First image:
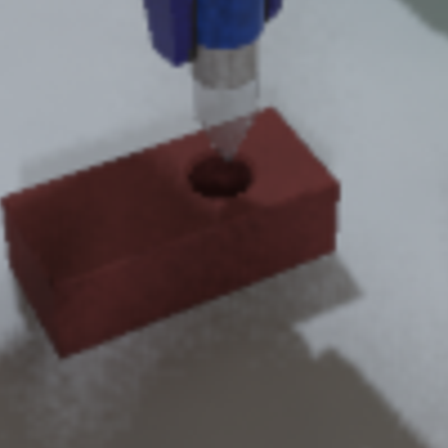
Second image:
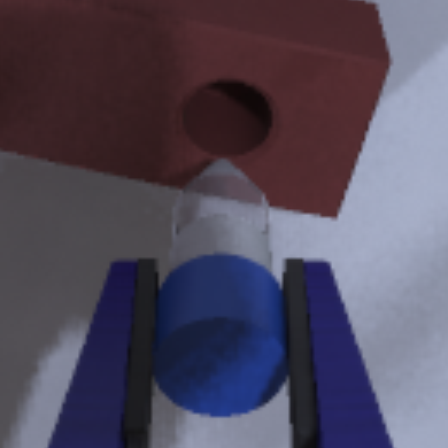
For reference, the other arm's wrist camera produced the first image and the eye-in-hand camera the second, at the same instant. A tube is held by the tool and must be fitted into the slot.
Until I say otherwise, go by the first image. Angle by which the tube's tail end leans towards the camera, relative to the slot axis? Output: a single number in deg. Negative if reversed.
-1.0

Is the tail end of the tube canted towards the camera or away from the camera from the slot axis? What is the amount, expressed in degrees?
away, 1.0°

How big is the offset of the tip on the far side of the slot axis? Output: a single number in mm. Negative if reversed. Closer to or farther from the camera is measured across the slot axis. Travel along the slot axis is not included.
-3
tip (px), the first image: (226, 153)
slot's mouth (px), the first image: (220, 173)
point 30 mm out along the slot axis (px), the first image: (220, 53)
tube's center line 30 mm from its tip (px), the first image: (223, 26)
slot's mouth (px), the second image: (227, 123)
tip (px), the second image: (222, 168)
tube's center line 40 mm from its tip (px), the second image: (220, 359)
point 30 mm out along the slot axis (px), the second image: (228, 252)
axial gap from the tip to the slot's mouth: 8 mm
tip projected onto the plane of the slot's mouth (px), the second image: (222, 139)
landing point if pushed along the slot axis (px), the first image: (226, 182)

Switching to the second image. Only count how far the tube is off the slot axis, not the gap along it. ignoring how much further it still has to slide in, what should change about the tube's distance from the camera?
make it closer

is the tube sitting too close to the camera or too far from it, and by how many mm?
too far from the camera, 3 mm
